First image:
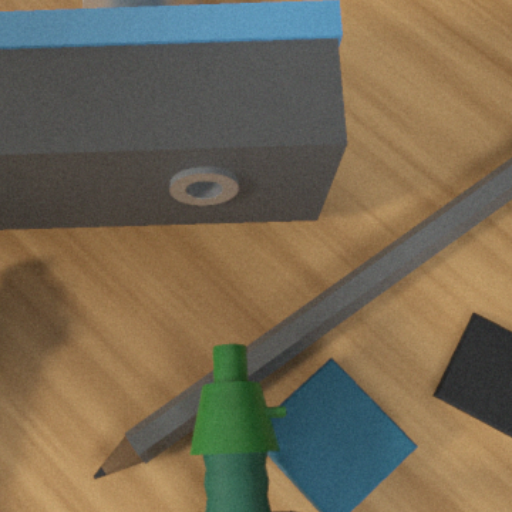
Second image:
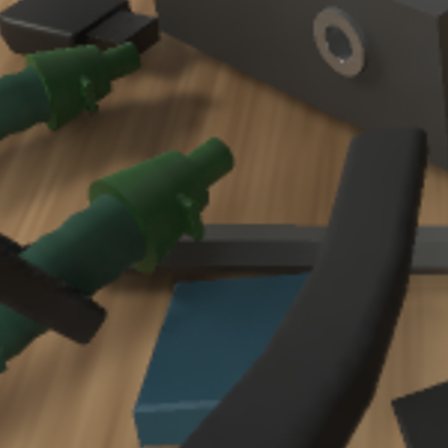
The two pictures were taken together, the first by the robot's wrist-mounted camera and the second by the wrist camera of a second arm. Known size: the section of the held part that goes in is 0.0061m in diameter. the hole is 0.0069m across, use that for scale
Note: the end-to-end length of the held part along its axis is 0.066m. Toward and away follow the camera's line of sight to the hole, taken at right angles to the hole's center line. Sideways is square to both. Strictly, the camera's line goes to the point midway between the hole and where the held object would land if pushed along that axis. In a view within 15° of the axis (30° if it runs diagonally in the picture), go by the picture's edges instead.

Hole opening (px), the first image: (204, 190)
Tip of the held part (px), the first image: (229, 346)
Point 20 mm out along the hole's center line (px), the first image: (207, 293)
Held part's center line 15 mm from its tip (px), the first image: (233, 430)
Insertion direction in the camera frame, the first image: [-0.02, -0.97, 0.25]
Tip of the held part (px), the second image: (222, 153)
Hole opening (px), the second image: (338, 43)
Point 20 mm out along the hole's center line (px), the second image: (248, 98)
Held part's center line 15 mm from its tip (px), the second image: (143, 211)
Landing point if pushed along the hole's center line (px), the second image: (354, 68)
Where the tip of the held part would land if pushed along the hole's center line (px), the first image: (223, 198)

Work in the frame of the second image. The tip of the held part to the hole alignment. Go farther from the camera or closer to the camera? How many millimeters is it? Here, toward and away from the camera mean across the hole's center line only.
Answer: 0.6 mm farther

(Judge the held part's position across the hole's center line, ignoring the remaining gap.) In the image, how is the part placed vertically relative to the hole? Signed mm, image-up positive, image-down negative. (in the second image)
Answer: -5.3 mm
